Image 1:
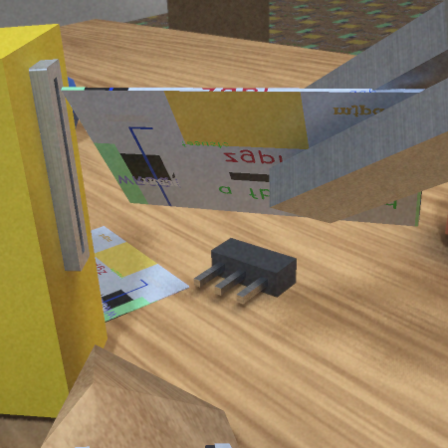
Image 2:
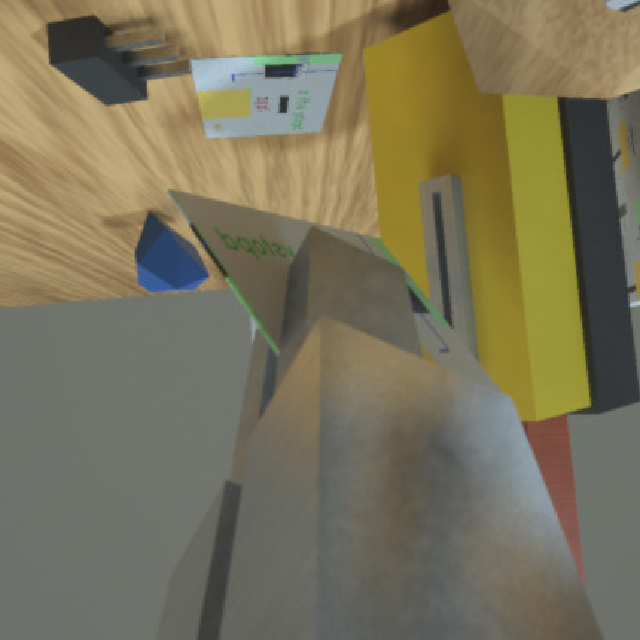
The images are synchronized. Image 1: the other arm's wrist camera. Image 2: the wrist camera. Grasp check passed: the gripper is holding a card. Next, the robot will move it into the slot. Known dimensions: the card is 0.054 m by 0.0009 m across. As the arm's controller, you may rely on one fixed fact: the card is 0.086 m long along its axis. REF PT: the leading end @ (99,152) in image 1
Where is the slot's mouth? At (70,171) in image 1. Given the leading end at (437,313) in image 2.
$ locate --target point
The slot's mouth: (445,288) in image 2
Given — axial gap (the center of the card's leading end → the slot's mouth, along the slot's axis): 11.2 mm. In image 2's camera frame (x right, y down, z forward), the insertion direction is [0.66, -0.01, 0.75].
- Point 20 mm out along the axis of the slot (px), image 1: (134,170)

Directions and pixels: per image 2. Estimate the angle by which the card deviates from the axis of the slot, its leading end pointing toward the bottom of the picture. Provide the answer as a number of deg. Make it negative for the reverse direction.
1
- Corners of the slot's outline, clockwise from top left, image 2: (431,193), (439,191), (458,386), (450,387)

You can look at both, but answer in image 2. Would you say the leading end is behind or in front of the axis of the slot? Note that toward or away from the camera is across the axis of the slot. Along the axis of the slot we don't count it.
In front

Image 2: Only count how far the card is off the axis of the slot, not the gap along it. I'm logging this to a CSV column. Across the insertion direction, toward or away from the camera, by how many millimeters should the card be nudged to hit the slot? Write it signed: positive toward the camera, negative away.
-4.8
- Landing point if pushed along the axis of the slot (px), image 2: (459,312)
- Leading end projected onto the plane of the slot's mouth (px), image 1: (62,152)
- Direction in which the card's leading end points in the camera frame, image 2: [0.49, 0.01, 0.87]
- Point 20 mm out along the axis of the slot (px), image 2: (404,287)
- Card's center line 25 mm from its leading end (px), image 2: (399,312)

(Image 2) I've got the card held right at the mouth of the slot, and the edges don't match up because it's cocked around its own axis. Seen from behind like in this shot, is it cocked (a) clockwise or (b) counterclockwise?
b

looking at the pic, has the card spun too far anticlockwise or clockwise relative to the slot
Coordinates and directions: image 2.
anticlockwise

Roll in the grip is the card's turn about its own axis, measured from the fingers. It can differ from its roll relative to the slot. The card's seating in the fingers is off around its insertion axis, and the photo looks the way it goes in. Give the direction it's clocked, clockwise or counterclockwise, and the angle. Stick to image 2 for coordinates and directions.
clockwise, 12°

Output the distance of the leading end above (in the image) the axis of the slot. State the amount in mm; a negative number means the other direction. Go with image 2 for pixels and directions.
-6.7

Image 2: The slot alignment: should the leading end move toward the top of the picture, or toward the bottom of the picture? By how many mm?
6.7 mm up

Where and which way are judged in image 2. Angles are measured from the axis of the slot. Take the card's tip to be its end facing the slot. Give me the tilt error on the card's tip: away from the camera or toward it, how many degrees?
Away from the camera, 12°

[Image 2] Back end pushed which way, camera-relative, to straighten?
Away from the camera.
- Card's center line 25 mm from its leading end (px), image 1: (181,156)
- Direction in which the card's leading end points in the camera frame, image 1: [-0.91, -0.11, 0.40]

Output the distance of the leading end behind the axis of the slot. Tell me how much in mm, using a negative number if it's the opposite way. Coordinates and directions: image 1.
-6.2

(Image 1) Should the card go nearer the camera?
No
